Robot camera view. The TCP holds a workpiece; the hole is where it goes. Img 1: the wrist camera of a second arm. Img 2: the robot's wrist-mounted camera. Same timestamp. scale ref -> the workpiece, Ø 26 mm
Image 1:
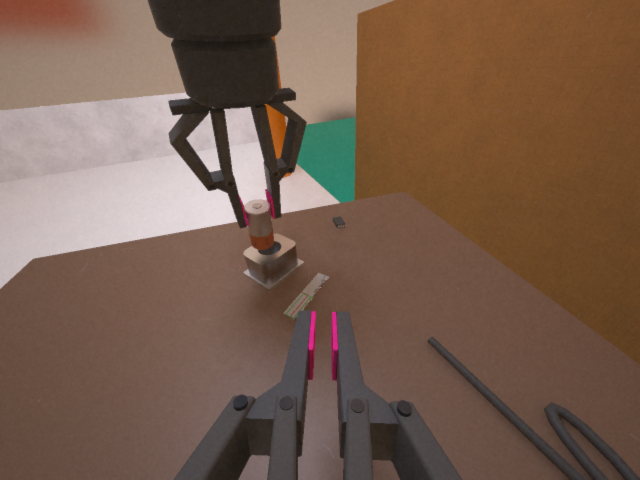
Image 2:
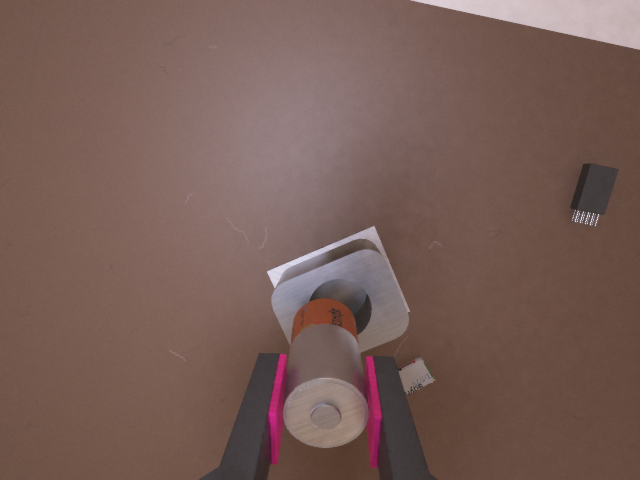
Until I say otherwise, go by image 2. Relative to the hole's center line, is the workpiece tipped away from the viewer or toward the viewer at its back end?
Away
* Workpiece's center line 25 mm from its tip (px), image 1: x=260, y=225
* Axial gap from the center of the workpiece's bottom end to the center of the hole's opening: 12.7 mm
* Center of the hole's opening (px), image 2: x=339, y=309
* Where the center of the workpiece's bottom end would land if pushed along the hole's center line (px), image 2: x=324, y=315
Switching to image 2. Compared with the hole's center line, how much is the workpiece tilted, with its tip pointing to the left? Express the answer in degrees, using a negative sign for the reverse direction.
+1
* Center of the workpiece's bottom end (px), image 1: x=262, y=242
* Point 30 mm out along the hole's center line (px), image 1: x=264, y=226
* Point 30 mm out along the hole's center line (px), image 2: x=341, y=336
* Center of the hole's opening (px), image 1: x=269, y=247
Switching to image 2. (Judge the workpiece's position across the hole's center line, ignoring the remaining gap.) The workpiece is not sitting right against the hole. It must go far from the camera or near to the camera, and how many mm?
Near to the camera, by 2.6 mm.
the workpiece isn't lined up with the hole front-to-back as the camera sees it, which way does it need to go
forward, toward the camera
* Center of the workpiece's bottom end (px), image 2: x=324, y=326
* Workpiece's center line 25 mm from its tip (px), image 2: x=324, y=363
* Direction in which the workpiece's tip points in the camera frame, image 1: [-0.04, 0.73, 0.68]
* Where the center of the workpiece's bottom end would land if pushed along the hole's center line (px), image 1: x=264, y=250
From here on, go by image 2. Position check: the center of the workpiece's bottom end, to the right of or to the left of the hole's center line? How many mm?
6.7 mm left
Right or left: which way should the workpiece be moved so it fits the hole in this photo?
right
